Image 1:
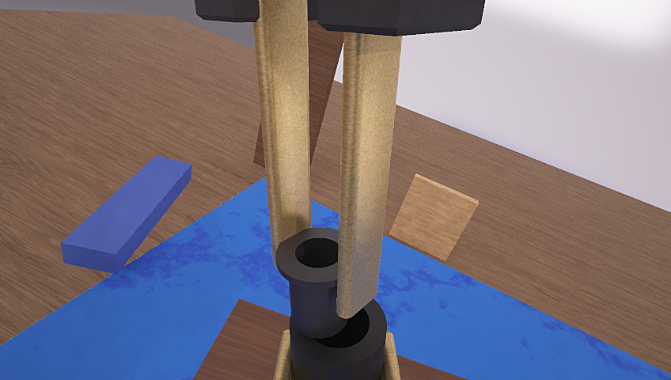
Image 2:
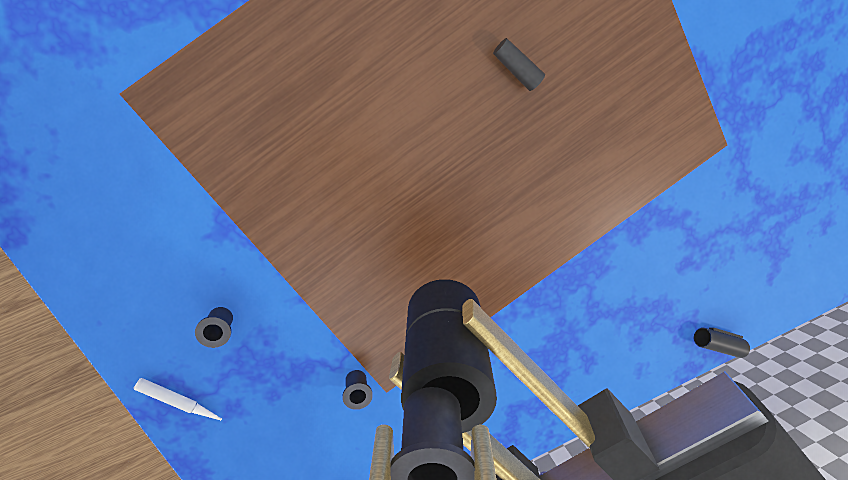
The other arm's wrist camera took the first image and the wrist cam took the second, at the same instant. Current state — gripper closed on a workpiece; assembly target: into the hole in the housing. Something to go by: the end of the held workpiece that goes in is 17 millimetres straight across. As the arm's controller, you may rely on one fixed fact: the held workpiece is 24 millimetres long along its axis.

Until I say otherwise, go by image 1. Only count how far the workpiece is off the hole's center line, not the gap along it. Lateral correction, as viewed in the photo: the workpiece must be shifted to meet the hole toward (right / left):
Right
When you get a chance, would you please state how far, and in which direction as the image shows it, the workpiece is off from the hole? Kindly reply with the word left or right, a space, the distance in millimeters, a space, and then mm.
left 5 mm
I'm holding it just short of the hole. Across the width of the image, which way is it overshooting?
To the left.
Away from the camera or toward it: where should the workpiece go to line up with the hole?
Toward it
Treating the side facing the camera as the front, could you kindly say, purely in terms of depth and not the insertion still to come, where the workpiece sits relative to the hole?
Behind it
